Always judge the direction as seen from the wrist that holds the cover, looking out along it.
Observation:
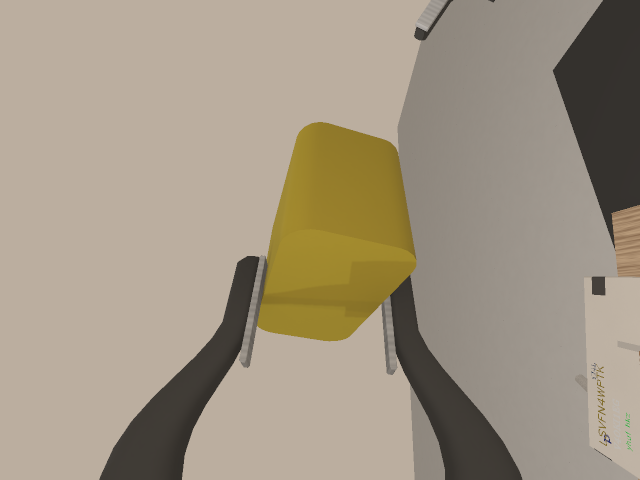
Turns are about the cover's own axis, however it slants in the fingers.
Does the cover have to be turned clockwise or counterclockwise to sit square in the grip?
counterclockwise
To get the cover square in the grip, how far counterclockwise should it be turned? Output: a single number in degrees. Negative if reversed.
16
